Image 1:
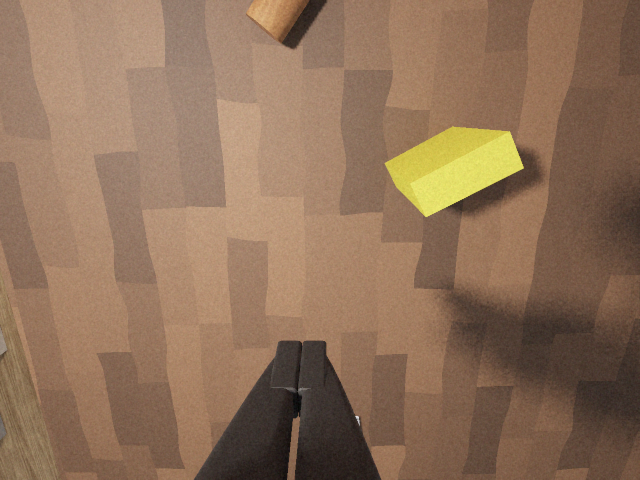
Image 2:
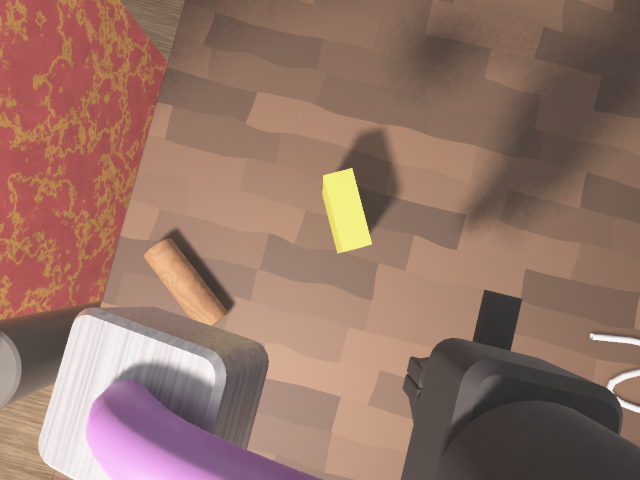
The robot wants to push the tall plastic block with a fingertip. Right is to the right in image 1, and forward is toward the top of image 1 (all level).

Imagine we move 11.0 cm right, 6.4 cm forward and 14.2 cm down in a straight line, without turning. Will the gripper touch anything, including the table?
Yes.
